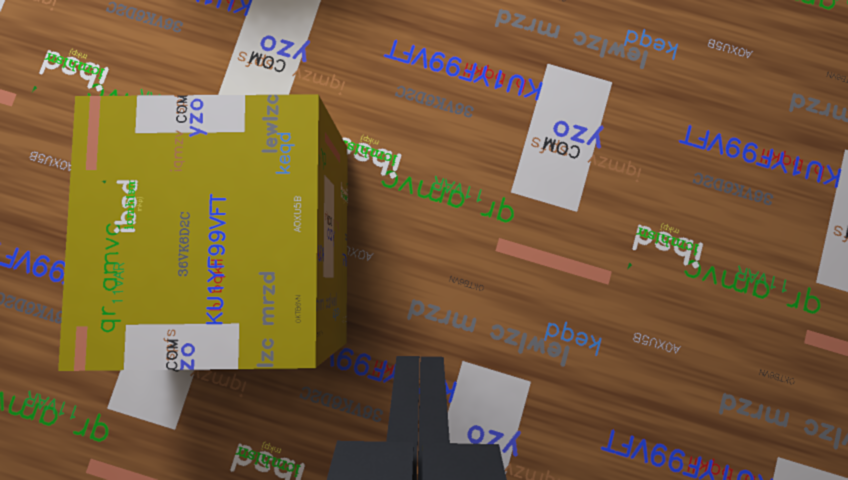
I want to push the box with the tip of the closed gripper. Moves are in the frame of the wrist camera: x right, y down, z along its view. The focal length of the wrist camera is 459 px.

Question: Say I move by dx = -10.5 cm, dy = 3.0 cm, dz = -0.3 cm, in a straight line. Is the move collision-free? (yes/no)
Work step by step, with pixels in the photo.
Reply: Path of the gripper's tip: (419, 384) to (110, 476)
Height above the table: 5.8 cm to 5.8 cm
Nothing is in the way.
Answer: yes
